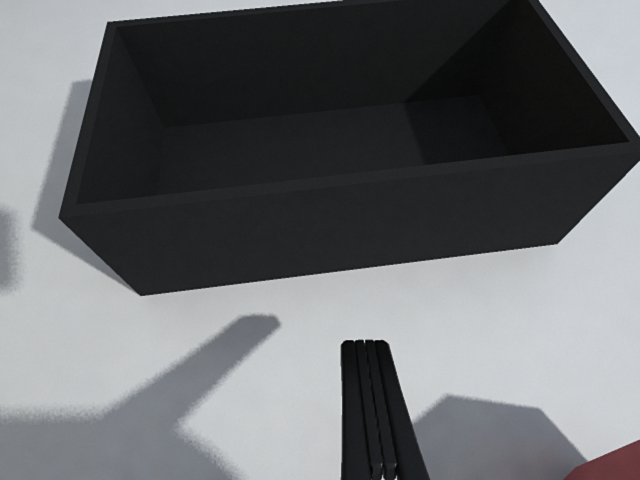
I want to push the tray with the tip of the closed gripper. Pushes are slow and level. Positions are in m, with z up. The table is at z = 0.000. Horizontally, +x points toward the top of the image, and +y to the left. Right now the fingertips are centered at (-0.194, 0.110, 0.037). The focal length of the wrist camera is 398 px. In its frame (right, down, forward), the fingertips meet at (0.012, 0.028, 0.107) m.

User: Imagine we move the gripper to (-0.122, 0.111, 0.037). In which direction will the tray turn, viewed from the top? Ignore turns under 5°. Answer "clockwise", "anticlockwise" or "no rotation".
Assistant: no rotation

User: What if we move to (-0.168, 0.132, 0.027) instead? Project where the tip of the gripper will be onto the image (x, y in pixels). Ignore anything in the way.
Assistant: (289, 275)

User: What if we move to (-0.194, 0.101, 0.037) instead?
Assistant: (398, 345)

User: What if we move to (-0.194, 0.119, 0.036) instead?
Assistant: (327, 346)

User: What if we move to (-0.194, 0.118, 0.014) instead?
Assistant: (332, 366)

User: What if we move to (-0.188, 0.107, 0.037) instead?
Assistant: (371, 326)

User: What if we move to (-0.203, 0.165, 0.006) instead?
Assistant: (189, 400)

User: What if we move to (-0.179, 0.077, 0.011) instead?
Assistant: (451, 325)
